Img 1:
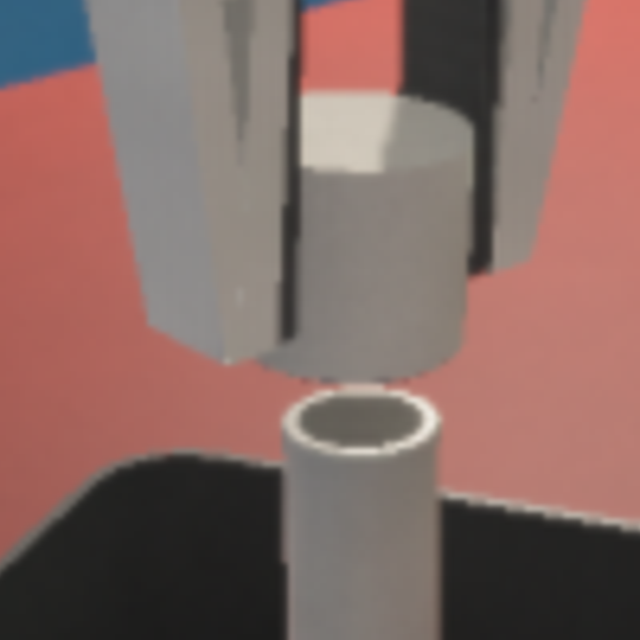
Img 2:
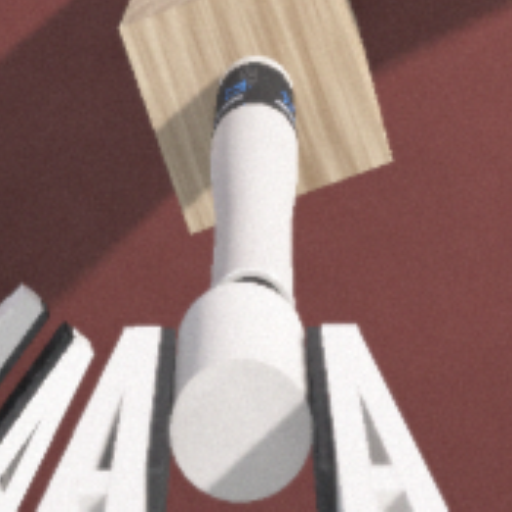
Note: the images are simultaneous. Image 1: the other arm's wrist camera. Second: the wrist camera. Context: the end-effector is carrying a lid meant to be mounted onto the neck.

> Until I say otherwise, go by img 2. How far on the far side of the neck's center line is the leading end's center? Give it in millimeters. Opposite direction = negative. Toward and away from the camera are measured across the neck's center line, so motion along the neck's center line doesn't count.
0.3

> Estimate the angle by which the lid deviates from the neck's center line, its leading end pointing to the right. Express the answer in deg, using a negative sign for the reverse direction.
-1

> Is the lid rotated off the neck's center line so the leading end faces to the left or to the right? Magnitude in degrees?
1° left

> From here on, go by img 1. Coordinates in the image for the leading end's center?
(349, 336)

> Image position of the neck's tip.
(361, 419)

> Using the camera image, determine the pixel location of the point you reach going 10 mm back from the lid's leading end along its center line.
(352, 214)

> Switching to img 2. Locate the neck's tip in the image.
(251, 312)

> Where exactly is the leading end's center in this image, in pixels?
(240, 345)

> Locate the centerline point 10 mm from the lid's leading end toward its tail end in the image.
(241, 393)

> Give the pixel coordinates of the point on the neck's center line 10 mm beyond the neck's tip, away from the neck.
(250, 353)

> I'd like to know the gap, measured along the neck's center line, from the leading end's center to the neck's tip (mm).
7.6

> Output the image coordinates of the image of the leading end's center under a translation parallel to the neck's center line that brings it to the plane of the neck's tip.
(241, 313)

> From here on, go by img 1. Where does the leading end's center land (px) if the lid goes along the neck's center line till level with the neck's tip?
(350, 425)
